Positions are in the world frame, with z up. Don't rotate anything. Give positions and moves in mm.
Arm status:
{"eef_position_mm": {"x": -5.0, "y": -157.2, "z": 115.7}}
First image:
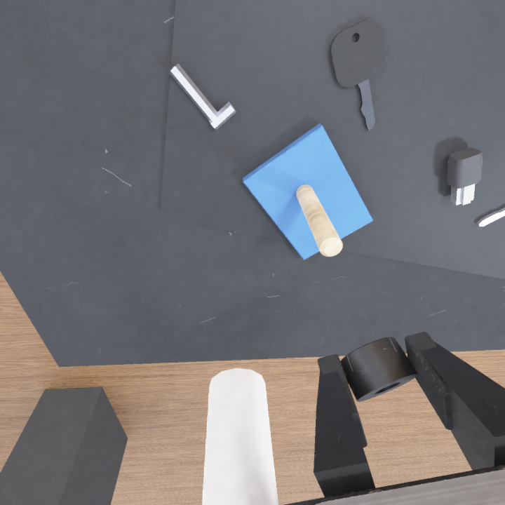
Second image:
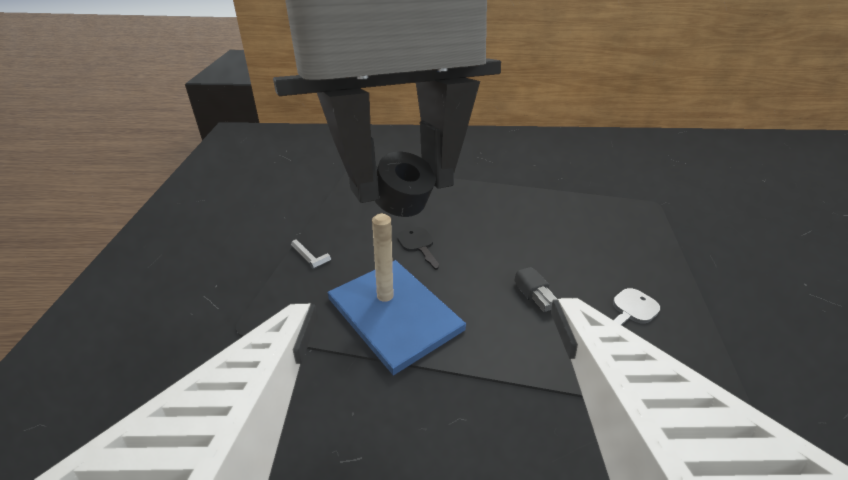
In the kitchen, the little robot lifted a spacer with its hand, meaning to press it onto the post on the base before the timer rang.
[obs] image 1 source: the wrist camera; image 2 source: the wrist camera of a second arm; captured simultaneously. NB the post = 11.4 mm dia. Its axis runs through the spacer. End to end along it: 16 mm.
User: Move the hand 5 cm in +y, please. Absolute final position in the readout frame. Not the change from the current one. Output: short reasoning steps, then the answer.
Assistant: Now at {"x": -5.0, "y": -157.2, "z": 115.7}
Move by {"x": 0.0, "y": 50.0, "z": 0.0}
x: -5.0 + 0.0 = -5.0
y: -157.2 + 50.0 = -107.2
z: 115.7 + 0.0 = 115.7
Final answer: {"x": -5.0, "y": -107.2, "z": 115.7}
